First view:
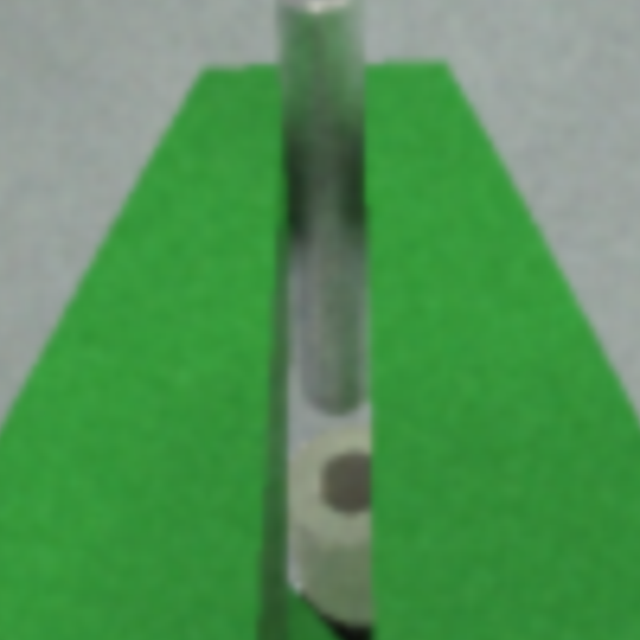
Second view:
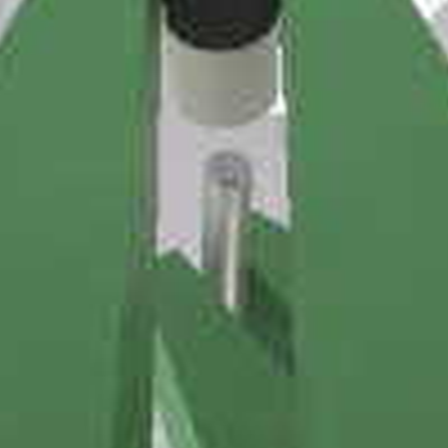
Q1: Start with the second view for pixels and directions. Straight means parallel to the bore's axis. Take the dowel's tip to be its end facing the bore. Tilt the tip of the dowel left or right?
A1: Left
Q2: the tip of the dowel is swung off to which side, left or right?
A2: right
